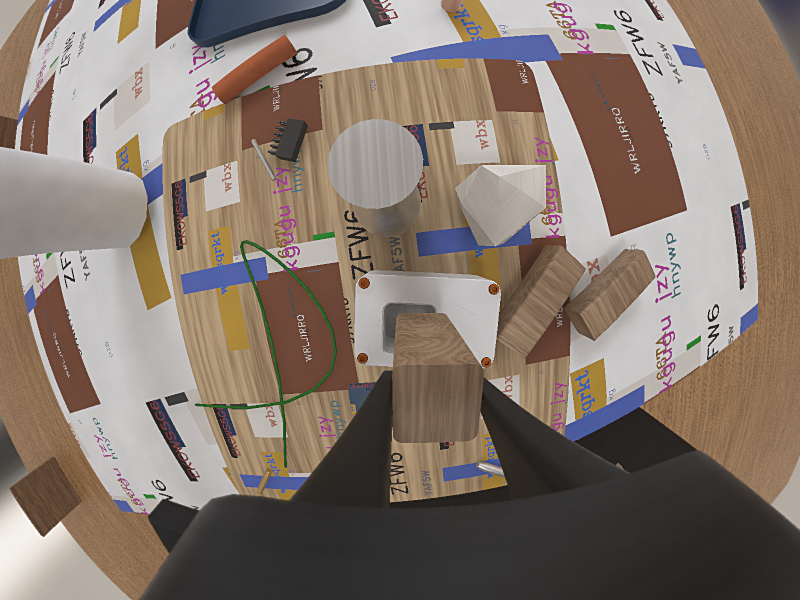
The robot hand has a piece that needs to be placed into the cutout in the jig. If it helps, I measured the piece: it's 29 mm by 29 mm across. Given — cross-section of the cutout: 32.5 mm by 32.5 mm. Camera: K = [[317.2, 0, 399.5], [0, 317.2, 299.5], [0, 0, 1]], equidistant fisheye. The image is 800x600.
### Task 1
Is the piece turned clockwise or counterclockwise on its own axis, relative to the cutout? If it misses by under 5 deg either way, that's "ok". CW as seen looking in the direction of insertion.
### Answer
ok
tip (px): [421, 338]
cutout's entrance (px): [409, 330]
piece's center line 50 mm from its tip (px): [429, 371]
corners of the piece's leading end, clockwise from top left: [396, 313], [448, 313], [446, 362], [396, 362]
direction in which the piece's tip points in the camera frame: [0.00, -0.16, 0.99]
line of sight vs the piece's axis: 16 deg
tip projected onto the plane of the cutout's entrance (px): [419, 329]
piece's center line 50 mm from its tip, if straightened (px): [429, 371]
